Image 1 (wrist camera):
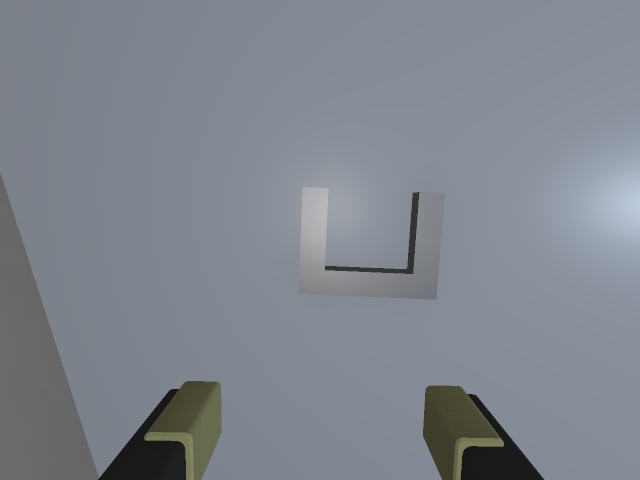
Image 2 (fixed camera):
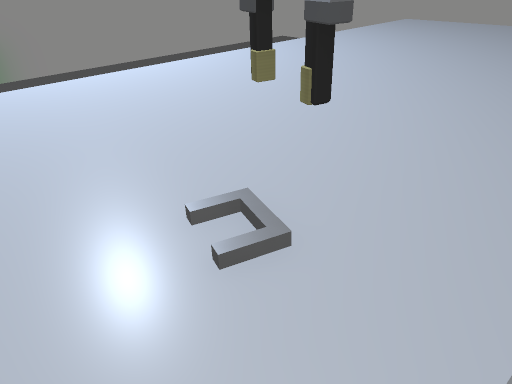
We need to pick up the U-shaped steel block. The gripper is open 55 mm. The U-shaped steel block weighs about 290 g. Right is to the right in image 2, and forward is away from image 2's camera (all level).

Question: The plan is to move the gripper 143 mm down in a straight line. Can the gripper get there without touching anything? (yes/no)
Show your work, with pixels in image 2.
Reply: Path of the gripper's tip: (286, 89) to (285, 255)
Height above the table: 122 mm to -21 mm
After 109 mm, a finger hits the U-shaped steel block at (256, 204).
Answer: no
